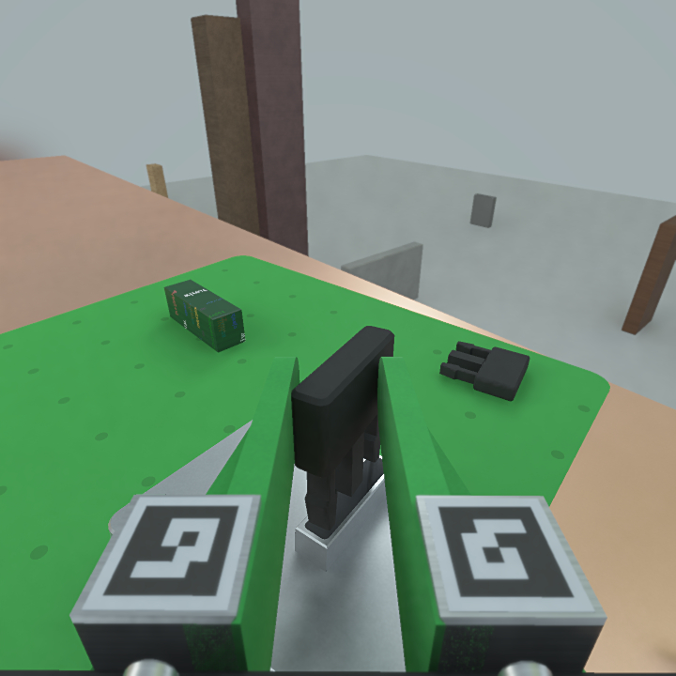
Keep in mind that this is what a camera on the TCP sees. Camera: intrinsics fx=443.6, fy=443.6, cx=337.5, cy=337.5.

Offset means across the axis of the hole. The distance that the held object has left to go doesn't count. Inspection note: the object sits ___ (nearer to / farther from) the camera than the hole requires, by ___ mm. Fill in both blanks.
Nearer to, 2.5 mm
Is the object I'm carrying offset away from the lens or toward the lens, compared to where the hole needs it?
It's offset toward the lens.
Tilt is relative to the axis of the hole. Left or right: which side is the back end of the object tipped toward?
Left
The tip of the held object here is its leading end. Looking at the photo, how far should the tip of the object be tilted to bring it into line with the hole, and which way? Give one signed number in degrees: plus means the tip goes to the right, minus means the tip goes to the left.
-2°
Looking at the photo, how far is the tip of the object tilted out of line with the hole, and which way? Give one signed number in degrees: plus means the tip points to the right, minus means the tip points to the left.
2°
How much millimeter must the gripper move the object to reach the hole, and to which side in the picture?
1.4 mm to the right
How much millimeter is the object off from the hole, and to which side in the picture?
1.4 mm to the left
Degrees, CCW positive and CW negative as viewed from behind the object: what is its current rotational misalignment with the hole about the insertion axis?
6°
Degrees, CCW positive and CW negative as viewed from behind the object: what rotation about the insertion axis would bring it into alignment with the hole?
-6°
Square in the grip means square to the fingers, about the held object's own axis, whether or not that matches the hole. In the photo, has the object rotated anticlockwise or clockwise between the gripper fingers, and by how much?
It has rotated 28° clockwise between the fingers.
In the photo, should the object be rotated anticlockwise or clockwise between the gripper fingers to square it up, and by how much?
It should be rotated 28° anticlockwise between the fingers.
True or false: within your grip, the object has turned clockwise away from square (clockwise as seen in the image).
True
